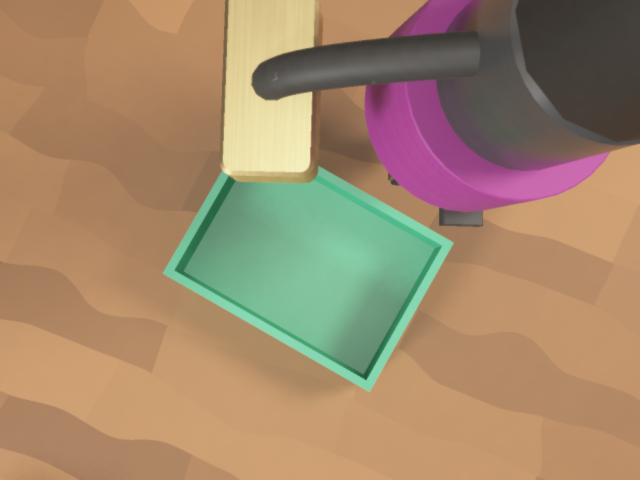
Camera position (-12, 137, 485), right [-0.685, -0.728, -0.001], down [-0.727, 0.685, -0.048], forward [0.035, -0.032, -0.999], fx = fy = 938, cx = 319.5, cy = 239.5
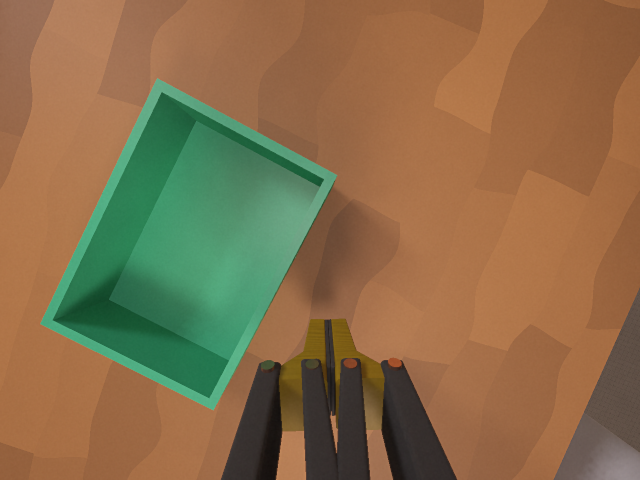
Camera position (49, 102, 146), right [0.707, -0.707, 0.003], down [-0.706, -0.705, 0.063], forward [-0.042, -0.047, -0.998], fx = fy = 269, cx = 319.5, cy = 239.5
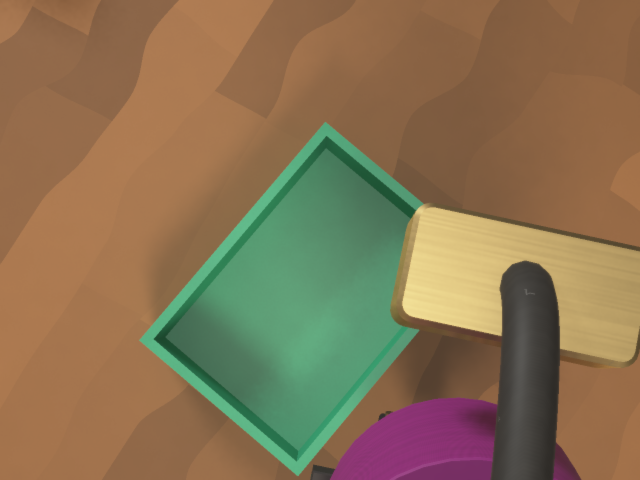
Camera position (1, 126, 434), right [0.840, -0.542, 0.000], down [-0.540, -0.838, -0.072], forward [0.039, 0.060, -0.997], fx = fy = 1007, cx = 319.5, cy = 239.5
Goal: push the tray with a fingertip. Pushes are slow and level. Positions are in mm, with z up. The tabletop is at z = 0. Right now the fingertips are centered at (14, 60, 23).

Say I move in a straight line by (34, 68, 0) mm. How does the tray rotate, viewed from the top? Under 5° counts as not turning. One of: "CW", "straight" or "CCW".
CCW
